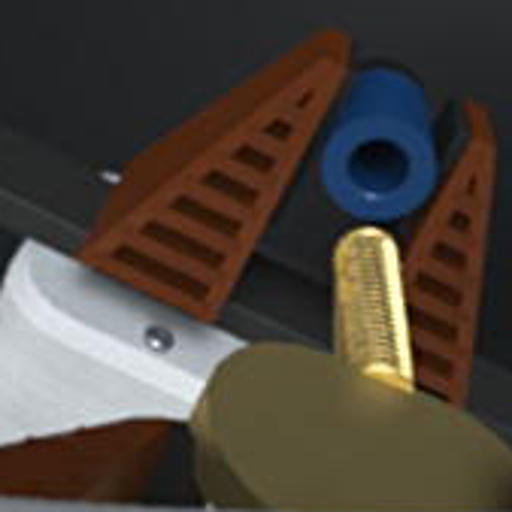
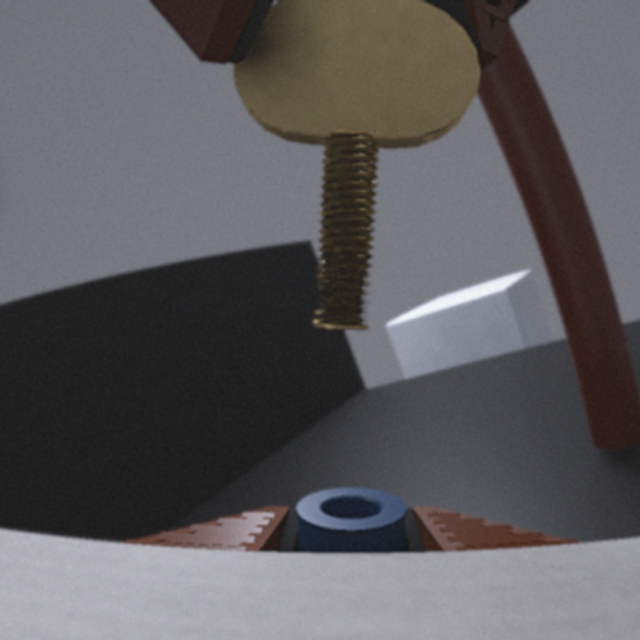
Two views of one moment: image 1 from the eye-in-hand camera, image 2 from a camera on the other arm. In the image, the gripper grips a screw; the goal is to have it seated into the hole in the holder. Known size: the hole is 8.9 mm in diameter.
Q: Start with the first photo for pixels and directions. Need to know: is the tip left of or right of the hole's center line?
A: left

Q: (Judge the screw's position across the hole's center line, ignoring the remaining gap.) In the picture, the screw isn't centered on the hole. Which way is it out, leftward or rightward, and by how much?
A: Leftward, 1 mm

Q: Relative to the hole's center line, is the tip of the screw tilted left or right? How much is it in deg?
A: 2.4° left

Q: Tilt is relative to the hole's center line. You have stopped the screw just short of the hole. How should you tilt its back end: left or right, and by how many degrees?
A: Left, 2.4°

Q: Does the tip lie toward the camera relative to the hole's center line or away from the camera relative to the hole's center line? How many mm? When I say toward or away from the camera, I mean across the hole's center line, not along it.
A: 0 mm

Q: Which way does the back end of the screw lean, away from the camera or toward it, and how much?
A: Away from the camera, 1.8 degrees.

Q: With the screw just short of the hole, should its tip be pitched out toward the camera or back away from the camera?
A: Back away from the camera

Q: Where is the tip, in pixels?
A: [366, 255]

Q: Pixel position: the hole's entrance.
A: [378, 168]

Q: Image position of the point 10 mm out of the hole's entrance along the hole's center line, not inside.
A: [378, 198]

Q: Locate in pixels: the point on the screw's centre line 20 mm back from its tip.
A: [372, 353]

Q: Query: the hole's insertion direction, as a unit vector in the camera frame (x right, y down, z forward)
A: [0.01, -0.44, 0.90]

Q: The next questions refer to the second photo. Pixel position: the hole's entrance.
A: [351, 506]

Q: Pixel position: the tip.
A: [341, 328]

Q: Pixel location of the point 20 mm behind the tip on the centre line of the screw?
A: [349, 187]

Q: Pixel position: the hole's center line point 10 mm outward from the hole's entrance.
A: [351, 443]

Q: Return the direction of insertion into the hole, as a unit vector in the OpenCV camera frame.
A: [0.00, 0.98, 0.19]

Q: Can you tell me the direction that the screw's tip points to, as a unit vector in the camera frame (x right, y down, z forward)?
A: [-0.05, 0.98, 0.20]

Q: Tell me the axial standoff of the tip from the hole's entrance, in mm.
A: 27

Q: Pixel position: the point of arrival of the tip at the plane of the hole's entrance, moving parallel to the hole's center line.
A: [342, 507]

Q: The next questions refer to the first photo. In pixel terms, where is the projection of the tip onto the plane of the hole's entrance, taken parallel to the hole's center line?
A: [369, 167]
